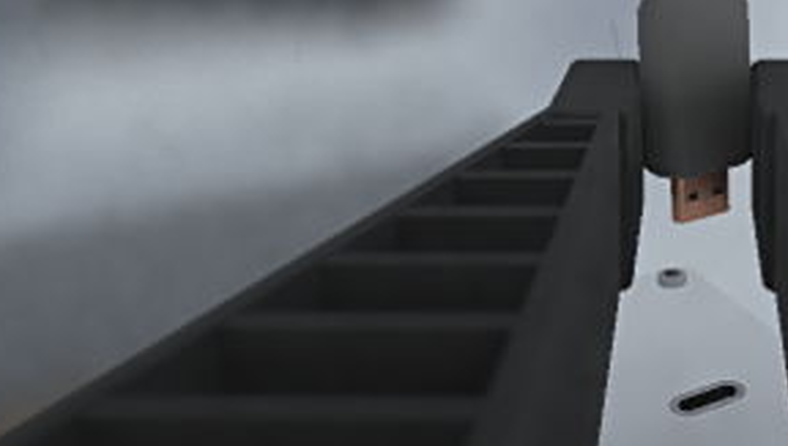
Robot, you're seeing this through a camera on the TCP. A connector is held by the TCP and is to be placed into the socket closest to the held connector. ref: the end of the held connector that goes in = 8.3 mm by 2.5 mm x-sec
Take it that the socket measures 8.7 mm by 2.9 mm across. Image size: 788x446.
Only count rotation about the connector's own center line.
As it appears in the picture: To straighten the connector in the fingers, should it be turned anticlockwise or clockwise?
clockwise
